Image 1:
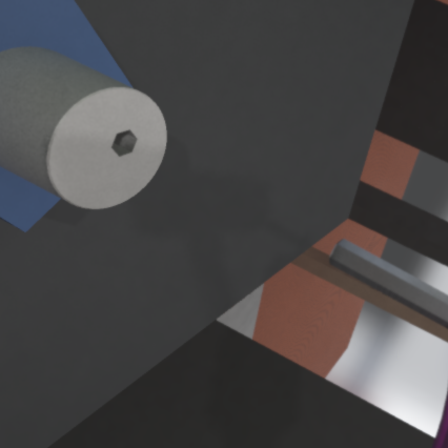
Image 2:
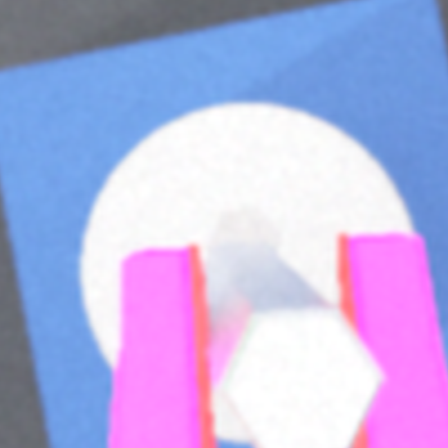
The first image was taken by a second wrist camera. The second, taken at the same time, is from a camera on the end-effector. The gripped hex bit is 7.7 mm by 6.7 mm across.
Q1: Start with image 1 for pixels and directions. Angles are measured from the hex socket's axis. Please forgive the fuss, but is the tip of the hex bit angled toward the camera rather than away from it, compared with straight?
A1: Yes
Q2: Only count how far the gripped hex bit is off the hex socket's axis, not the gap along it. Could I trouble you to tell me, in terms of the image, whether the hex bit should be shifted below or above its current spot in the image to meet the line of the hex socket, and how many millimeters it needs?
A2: Above, 0.7 mm
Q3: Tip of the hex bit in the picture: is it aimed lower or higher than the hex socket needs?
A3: higher
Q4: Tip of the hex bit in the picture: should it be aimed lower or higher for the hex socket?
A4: lower
